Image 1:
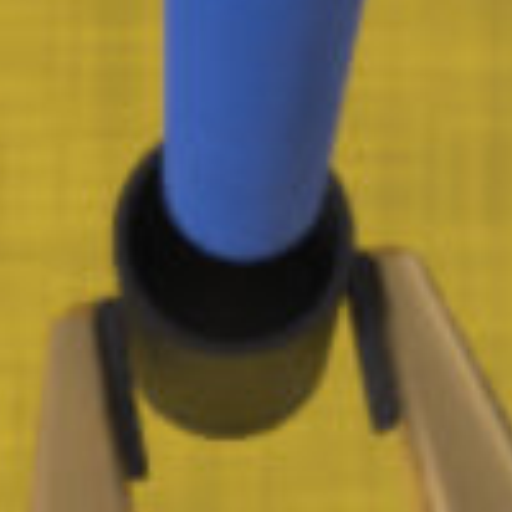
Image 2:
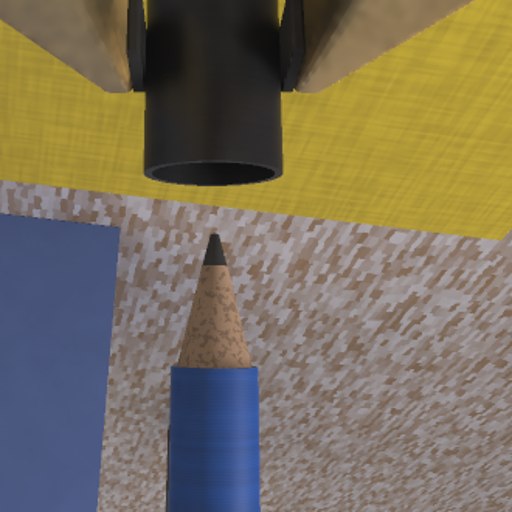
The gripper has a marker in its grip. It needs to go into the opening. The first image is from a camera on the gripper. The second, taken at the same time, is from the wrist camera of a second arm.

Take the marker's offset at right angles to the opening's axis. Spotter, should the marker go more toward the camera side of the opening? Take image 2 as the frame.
No
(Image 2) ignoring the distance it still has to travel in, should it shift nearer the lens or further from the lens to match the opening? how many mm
further from the lens, 2.4 mm
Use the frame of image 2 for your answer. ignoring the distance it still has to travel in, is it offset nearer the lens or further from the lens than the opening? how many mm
nearer the lens, 2.4 mm
